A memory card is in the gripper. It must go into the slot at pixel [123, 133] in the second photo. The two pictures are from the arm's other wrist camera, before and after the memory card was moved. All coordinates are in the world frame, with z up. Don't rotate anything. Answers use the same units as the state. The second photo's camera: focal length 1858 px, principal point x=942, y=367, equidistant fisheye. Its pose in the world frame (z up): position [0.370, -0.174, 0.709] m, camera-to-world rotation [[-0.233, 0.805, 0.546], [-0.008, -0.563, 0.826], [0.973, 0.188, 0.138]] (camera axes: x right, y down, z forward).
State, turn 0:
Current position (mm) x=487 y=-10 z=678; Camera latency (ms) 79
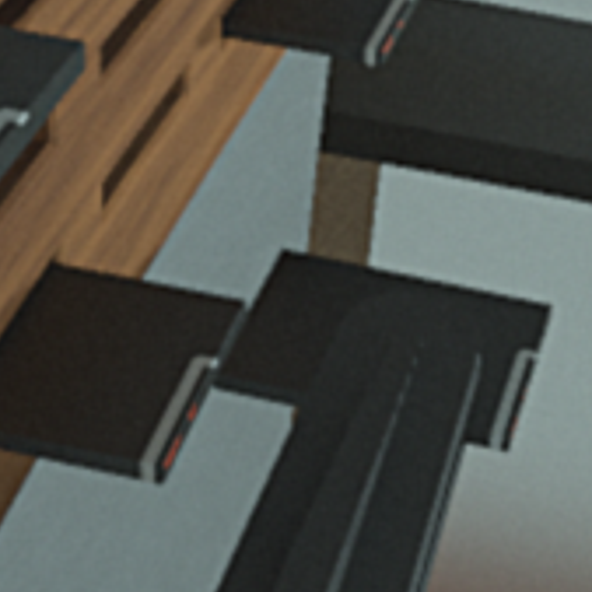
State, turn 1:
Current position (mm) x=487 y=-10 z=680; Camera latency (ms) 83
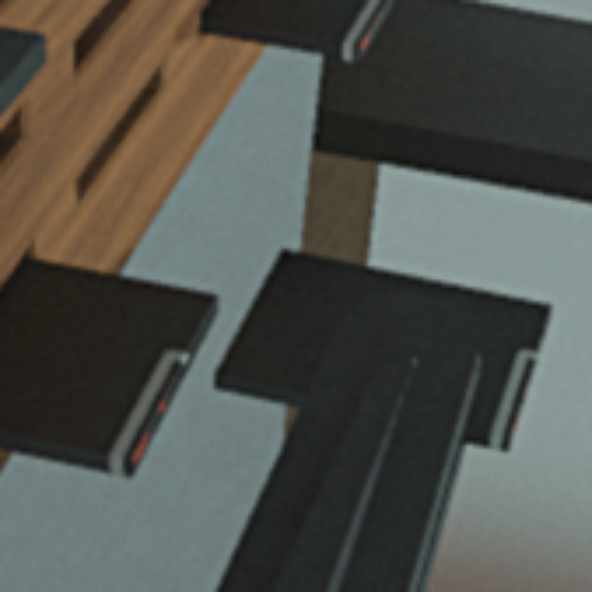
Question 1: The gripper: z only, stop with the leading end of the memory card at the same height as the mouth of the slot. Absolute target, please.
x=487 y=-10 z=665
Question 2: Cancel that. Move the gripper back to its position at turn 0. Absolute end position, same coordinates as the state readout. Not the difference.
x=487 y=-10 z=678
